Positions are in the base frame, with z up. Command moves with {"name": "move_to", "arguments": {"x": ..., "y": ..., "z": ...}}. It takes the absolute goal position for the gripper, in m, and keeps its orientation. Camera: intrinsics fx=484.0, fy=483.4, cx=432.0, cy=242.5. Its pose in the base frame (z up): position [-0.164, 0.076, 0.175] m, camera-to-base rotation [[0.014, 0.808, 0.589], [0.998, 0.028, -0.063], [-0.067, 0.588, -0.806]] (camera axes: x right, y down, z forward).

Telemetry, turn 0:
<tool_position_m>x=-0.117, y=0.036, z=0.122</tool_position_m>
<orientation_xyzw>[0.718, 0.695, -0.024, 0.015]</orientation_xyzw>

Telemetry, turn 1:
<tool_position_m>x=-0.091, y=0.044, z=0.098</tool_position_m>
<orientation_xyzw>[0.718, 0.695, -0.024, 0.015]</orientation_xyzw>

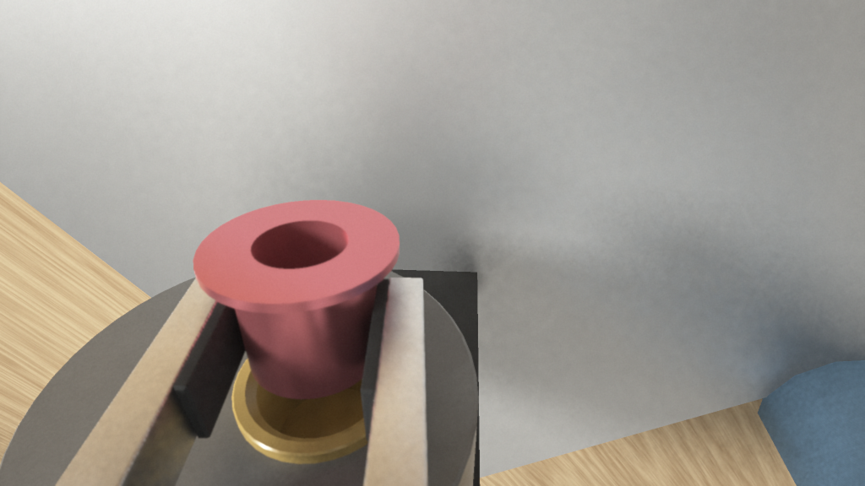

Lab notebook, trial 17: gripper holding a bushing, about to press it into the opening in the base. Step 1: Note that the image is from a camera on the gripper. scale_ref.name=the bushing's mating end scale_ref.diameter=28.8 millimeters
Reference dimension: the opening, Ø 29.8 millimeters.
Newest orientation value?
[0.718, 0.695, -0.024, 0.015]

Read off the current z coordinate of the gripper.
0.098

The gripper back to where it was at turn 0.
{"name": "move_to", "arguments": {"x": -0.117, "y": 0.036, "z": 0.122}}
